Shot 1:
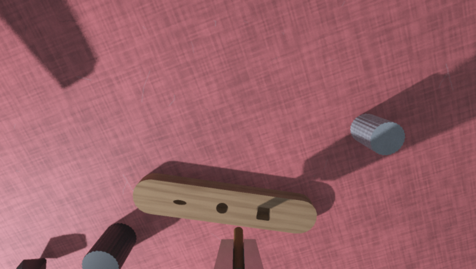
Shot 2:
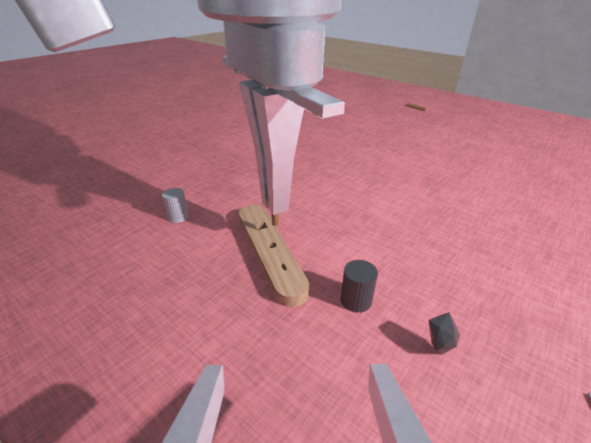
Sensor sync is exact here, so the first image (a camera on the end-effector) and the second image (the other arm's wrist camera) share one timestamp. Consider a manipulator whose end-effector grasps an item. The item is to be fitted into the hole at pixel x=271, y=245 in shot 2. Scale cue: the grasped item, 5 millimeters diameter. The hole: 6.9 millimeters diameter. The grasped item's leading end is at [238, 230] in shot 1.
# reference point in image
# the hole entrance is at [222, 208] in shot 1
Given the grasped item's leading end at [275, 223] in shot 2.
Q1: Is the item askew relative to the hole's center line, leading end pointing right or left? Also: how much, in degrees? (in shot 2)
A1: 0 degrees
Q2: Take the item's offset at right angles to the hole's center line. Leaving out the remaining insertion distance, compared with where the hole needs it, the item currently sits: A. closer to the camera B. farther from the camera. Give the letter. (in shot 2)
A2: B
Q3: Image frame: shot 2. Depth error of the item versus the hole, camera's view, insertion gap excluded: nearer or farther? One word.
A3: farther
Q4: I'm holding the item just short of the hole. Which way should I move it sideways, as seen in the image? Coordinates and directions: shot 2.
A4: Left.
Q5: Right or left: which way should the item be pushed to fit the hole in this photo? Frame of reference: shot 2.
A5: It should be pushed to the left.
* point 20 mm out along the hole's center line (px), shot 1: [219, 229]
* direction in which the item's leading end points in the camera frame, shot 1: [0.00, -0.25, 0.97]
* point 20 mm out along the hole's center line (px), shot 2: [271, 222]
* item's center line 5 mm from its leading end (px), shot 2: [275, 218]
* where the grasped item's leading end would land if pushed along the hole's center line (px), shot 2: [275, 234]
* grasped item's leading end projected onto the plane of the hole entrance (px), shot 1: [238, 220]
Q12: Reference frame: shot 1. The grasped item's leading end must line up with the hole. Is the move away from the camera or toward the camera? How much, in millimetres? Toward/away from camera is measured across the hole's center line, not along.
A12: toward, 7.6 mm
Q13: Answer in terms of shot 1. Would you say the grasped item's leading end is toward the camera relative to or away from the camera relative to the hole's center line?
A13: away
